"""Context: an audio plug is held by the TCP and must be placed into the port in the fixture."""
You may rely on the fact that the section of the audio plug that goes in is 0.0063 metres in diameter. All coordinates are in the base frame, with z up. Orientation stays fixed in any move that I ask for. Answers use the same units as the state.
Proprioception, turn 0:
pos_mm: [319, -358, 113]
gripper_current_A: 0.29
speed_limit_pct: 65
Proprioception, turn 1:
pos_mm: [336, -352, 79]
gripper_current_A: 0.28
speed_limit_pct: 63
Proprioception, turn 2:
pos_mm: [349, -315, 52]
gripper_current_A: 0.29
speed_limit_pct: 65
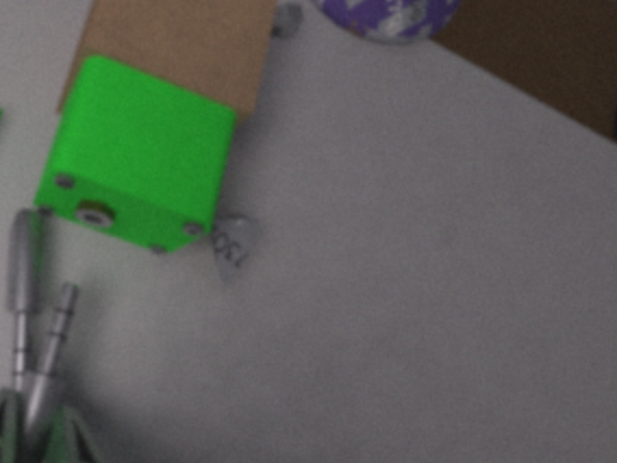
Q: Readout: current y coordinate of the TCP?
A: -315 mm
